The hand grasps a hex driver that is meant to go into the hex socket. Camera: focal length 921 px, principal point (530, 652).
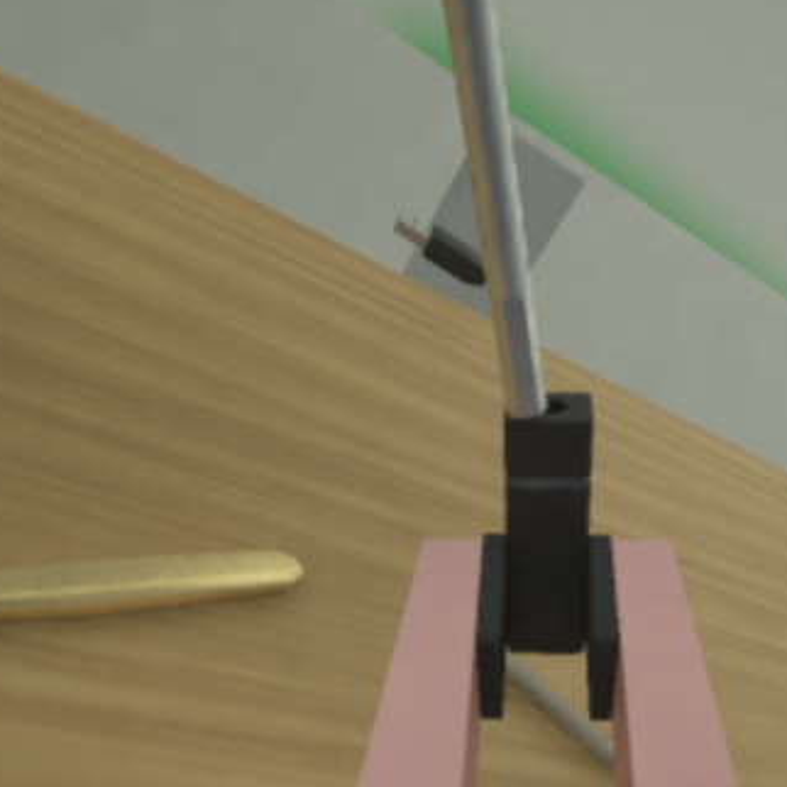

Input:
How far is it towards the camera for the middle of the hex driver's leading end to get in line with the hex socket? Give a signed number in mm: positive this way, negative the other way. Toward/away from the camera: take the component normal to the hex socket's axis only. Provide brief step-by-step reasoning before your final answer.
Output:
Leading end at (527, 413), hex socket at (548, 406)
Gap along the axis ≈ 0.4 mm
Pushed straight in, it lands at (527, 417)
Its miss has a component of 10.9 px nearer to the camera
Scale that way ≈ 4.05 px/mm
Offset = 10.9 / 4.05 = 2.7 mm
Answer: -2.7

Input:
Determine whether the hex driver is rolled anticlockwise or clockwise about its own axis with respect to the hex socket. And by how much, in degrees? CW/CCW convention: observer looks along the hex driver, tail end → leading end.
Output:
Hard to tell from this view: probably between 6° clockwise and 23° anticlockwise. A closer look or another angle would help.

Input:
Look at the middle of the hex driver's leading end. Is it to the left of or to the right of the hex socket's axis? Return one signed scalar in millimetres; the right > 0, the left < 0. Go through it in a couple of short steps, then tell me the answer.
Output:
Leading end at (527, 413), hex socket at (548, 406)
Gap along the axis ≈ 0.4 mm
Pushed straight in, it lands at (527, 417)
Its miss has a component of 21.0 px to the left
Scale that way ≈ 11.29 px/mm
Offset = 21.0 / 11.29 = 1.9 mm
Answer: -1.9

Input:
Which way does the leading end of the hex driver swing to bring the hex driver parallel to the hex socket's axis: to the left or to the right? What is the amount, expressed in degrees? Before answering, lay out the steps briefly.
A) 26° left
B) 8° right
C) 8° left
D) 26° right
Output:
Leading end at (527, 413)
20 mm back along its center line: (490, 157)
If it were straight, that would be at (527, 154)
The difference has a component of 36.7 px to the left
At about 13.37 px/mm, that's 36.7 / 13.37 = 2.7 mm
Its tail end leans asin(2.7 / 20) = 8° that way, so its leading end points to the right
Answer: C
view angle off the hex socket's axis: 70°
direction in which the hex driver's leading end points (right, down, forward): [0.14, 0.81, 0.57]
